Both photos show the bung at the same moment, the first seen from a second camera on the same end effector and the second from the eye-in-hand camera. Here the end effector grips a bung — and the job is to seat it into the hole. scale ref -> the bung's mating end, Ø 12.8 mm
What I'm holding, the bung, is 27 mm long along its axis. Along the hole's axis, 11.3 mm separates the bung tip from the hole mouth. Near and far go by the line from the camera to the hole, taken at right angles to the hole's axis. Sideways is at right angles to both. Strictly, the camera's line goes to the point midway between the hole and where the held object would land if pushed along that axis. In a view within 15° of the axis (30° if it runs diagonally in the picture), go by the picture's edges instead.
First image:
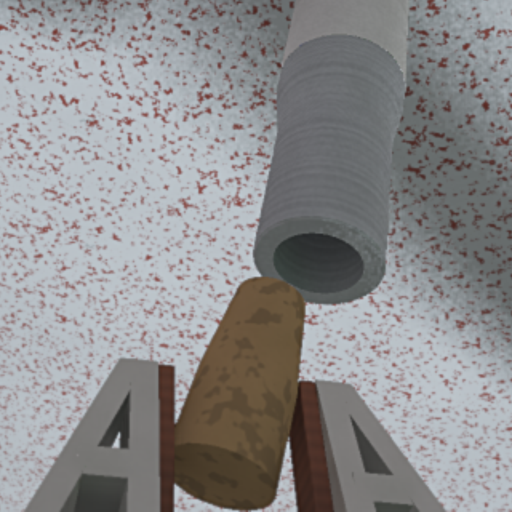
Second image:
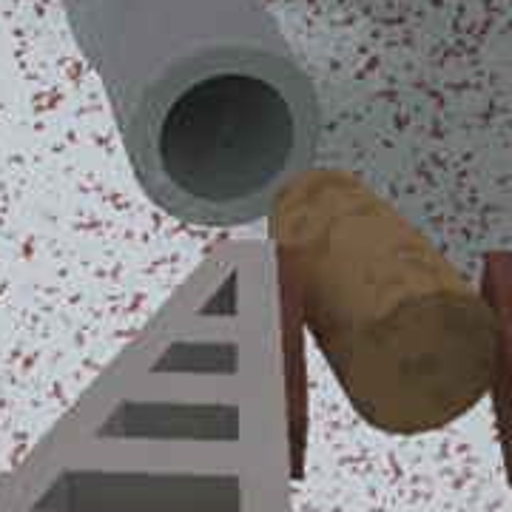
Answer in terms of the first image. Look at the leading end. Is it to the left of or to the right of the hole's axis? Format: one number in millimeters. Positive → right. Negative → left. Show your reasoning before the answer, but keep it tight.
Leading end at (270, 301), hole at (317, 264)
Gap along the axis ≈ 11.3 mm
Pushed straight in, it lands at (281, 239)
Its miss has a component of 39.6 px left
Scale that way ≈ 6.85 px/mm
Offset = 39.6 / 6.85 = 5.8 mm
So: -5.8

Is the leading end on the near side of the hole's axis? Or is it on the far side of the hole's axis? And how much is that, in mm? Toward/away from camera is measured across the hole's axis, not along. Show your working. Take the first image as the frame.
The first image: leading end at (270, 301), hole at (317, 264)
The second image: leading end at (317, 214), hole at (227, 139)
Let g be the gap along the axis, d the offset away from the first image's camera, and s the offset to the right in the first image
s ≈ -5.8 mm
In the first image it looks 5.9 mm out along the axis: 0.76 g + 0.65 d + 0.02 s = 5.9
In the second image it looks 9.9 mm out along the axis: 0.45 g - 0.86 d - 0.22 s = 9.9
Solving: g = 11.4 mm, d = -4.1 mm
So: 4.1 mm to the near side

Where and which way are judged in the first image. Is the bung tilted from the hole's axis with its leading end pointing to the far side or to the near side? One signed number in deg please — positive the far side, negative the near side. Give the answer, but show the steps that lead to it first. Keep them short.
If it were straight, the bung would be seen about 53° from end-on
It's seen about 52° from end-on
Its tail end leans 53 - 52 = 1° to the near side, so its leading end points to the far side
So: 1

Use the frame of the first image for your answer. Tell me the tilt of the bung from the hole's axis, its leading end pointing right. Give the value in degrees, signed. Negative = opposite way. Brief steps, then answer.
Leading end at (270, 301)
20 mm back along its center line: (233, 428)
If it were straight, that would be at (247, 433)
The difference has a component of 14.7 px left
At about 8.41 px/mm, that's 14.7 / 8.41 = 1.7 mm
Its tail end leans asin(1.7 / 20) = 5° that way, so its leading end points right
So: 5
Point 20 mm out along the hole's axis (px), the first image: (302, 380)
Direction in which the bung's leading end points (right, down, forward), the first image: [0.28, -0.62, 0.73]
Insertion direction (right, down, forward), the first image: [0.20, -0.65, 0.73]
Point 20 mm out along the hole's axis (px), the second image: (271, 234)
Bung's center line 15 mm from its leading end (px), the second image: (374, 293)
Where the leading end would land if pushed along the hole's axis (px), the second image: (289, 163)

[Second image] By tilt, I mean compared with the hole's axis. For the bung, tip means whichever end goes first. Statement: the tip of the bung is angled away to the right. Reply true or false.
false

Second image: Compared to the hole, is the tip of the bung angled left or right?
Left.
